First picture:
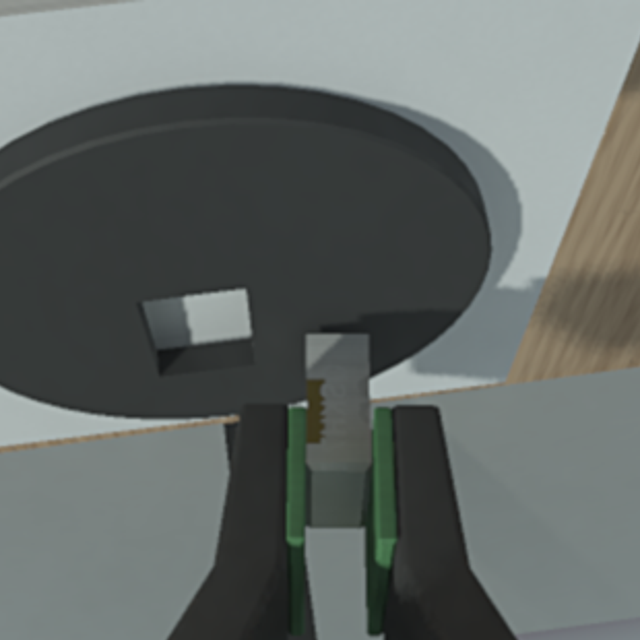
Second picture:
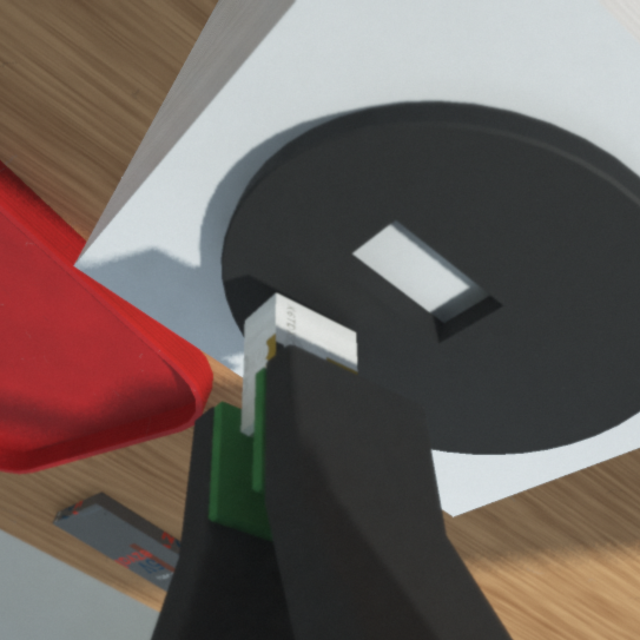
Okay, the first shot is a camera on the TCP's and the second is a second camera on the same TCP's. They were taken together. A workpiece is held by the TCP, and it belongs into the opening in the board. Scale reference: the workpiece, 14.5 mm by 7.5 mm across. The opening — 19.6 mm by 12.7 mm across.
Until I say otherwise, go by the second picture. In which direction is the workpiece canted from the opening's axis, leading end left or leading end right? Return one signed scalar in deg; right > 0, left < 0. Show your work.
Leading end at (300, 323)
10 mm back along its center line: (301, 378)
If it were straight, that would be at (282, 375)
The difference has a component of 18.8 px right
At about 7.14 px/mm, that's 18.8 / 7.14 = 2.6 mm
Its tail end leans asin(2.6 / 10) = 15° that way, so its leading end points left
Answer: -15
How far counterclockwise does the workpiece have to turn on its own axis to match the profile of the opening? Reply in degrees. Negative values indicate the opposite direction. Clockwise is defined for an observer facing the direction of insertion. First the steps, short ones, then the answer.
Across its leading end, its midline runs from (264, 305) to (335, 340)
Matched to the opening, that would run from (263, 305) to (336, 339)
So it's rolled about 2° clockwise
Answer: 2
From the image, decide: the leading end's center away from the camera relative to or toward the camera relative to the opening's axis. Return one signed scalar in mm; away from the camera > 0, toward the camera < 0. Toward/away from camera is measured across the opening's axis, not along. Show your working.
The second picture: leading end at (300, 323), opening at (418, 285)
The first picture: leading end at (335, 366), opening at (199, 336)
Let g be the gap along the axis, d the offset away from the second picture's camera, and s the offset to the right in the second picture
s ≈ -14.3 mm
In the second picture it looks 9.2 mm out along the axis: 0.73 g + 0.68 d + 0.05 s = 9.2
In the first picture it looks 5.7 mm out along the axis: 0.88 g - 0.24 d - 0.41 s = 5.7
Solving: g = 2.9 mm, d = 11.4 mm
Answer: 11.4
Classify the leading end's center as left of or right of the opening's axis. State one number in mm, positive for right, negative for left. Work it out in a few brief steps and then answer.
Leading end at (300, 323), opening at (418, 285)
Gap along the axis ≈ 2.9 mm
Pushed straight in, it lands at (305, 308)
Its miss has a component of 101.1 px left
Scale that way ≈ 7.07 px/mm
Offset = 101.1 / 7.07 = 14.3 mm
Answer: -14.3
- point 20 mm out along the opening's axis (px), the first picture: (216, 487)
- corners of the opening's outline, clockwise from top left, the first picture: (136, 302), (246, 289), (254, 364), (159, 376)
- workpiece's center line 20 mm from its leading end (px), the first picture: (337, 497)
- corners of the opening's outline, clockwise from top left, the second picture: (335, 266), (395, 220), (503, 305), (439, 343)
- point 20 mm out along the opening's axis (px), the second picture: (388, 400)
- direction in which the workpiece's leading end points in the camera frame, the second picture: [0.01, -0.85, 0.53]
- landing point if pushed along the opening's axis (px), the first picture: (332, 346)
